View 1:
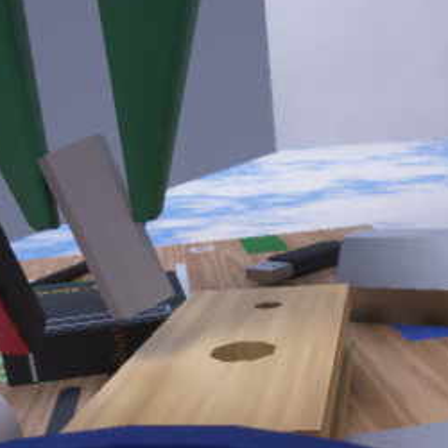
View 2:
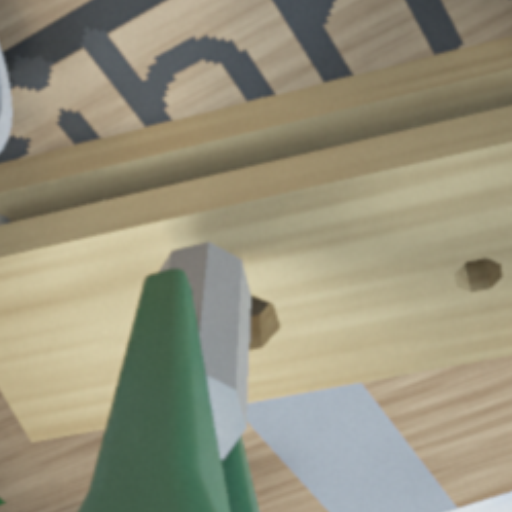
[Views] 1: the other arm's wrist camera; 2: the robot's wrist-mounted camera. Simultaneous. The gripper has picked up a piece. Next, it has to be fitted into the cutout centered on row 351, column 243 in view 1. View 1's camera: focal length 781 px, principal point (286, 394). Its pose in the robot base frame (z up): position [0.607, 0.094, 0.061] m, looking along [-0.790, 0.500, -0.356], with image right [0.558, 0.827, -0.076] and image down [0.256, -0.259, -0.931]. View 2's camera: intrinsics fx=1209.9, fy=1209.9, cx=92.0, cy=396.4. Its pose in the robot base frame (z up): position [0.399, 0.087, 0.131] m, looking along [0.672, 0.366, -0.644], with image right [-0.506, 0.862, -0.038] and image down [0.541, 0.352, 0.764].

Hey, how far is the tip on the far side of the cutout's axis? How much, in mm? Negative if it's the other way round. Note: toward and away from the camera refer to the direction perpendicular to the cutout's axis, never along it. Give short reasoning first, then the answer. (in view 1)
View 1: tip at (144, 306), cutout at (243, 351)
View 2: tip at (201, 286), cutout at (235, 323)
Let g be the gap along the axis, d the offset away from view 1's camera, and s the offset to the right in view 1
s ≈ -16.1 mm
In view 1 it looks 9.4 mm out along the axis: 0.95 g + 0.3 d + 0.02 s = 9.4
In view 2 it looks -3.7 mm across the axis (right is positive): 0.89 d + 0.45 s = -3.7
Solving: g = 9.0 mm, d = 4.0 mm
Answer: 4.0
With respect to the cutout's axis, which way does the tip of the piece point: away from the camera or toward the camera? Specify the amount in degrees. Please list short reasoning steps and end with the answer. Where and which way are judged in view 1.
If it were straight, the piece would be seen about 77° from end-on
It's seen about 83° from end-on
Its back end leans 83 - 77 = 6° away from the camera, so its tip points toward the camera
Answer: toward, 6°
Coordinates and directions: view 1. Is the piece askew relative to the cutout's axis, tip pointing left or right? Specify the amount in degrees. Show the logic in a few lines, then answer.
Tip at (144, 306)
20 mm back along its center line: (93, 197)
If it were straight, that would be at (127, 189)
The difference has a component of 35.9 px left
At about 6.1 px/mm, that's 35.9 / 6.1 = 5.9 mm
Its back end leans asin(5.9 / 20) = 17° that way, so its tip points right
Answer: right, 17°
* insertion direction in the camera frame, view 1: [0.08, 0.93, 0.36]
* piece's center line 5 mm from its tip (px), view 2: (199, 306)
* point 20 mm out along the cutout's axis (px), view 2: (241, 443)
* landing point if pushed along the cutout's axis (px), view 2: (200, 234)
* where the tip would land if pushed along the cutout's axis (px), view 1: (151, 355)
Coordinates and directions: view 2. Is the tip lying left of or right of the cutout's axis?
left
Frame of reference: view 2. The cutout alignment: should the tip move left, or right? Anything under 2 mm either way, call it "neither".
right
